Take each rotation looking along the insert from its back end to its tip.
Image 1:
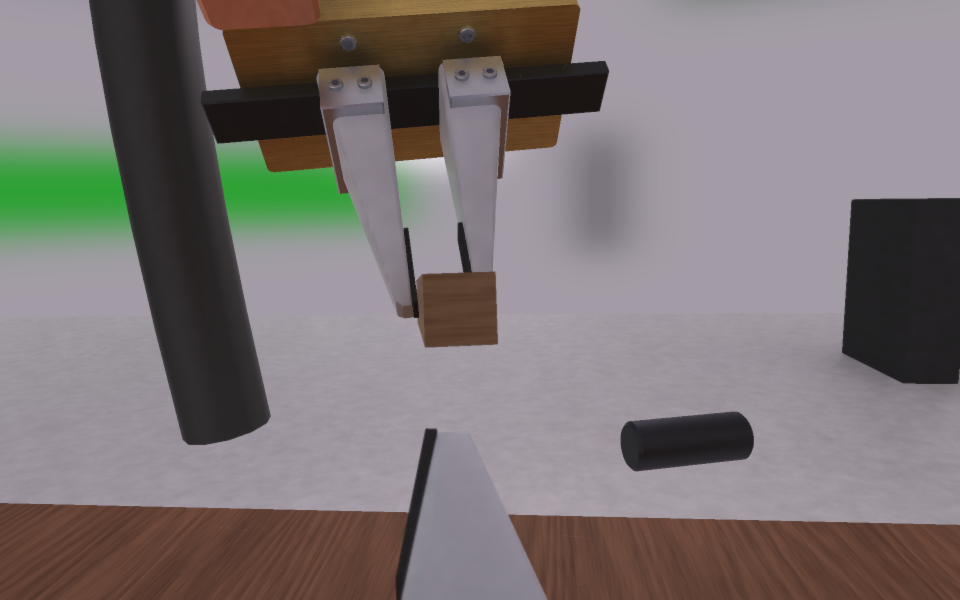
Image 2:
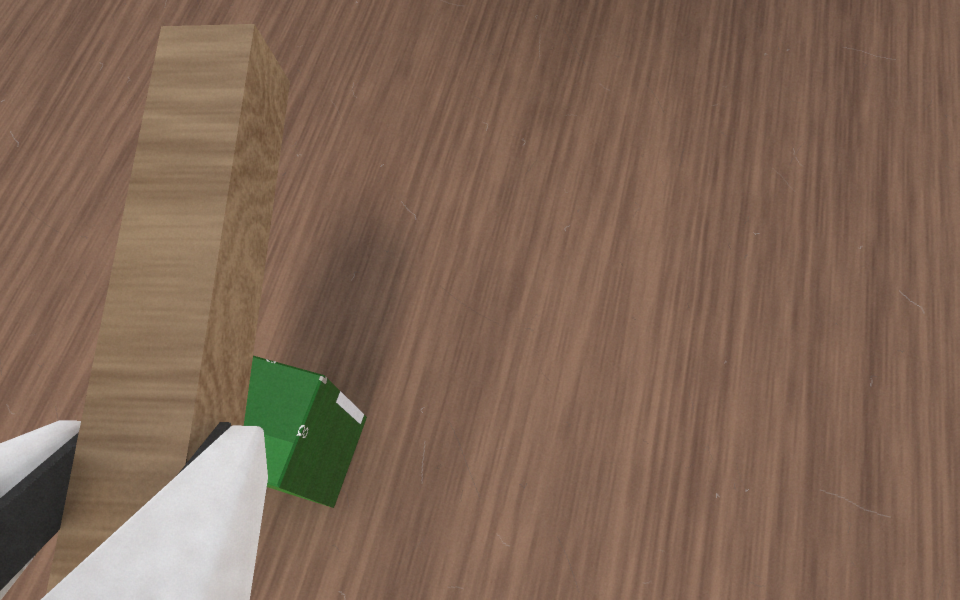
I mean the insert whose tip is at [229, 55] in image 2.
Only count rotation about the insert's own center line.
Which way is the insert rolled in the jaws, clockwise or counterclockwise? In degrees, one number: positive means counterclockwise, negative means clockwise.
4

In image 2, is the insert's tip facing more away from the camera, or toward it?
Away

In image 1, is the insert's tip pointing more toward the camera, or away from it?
Toward
